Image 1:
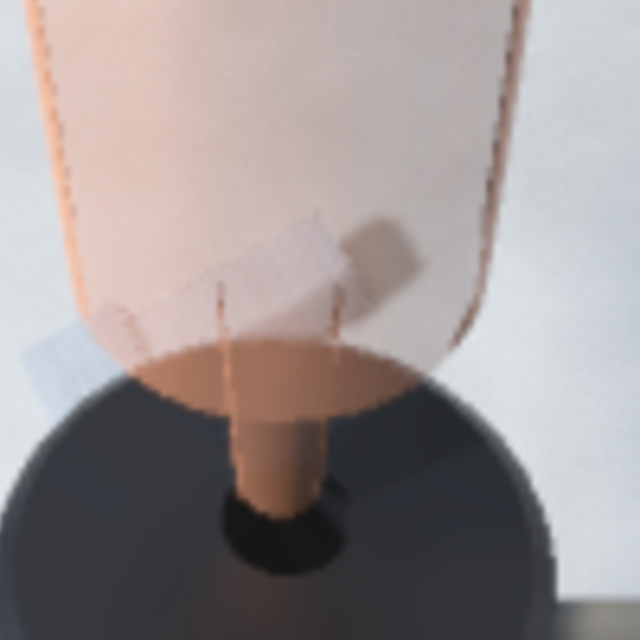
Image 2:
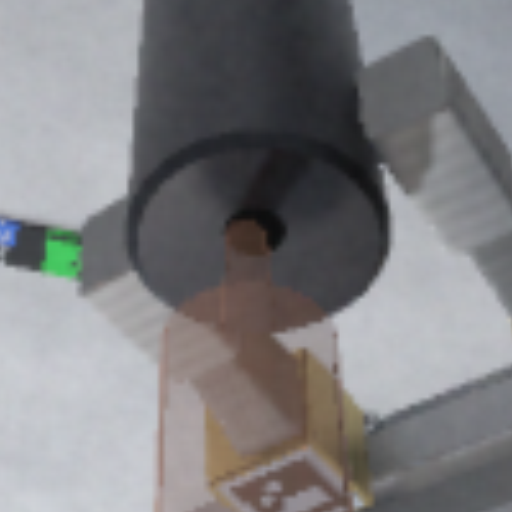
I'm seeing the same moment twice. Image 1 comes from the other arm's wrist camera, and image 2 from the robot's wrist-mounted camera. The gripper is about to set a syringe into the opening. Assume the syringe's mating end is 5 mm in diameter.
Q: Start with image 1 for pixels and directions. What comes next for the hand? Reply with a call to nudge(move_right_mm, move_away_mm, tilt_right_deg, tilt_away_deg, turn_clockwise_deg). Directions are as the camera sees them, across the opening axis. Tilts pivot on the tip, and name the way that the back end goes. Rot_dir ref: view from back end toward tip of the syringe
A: nudge(0.4, -1.2, 0, 0, 0)
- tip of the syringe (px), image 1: [279, 478]
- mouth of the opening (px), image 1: [286, 518]
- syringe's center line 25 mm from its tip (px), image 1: [278, 96]
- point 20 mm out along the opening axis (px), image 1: [288, 246]
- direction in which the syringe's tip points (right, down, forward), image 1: [0.05, 0.48, 0.88]
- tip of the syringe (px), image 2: [245, 235]
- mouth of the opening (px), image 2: [255, 231]
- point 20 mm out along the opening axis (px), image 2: [260, 365]
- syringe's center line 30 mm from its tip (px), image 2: [252, 453]
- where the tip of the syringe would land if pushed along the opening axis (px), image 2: [245, 226]
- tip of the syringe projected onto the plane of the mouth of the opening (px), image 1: [279, 497]
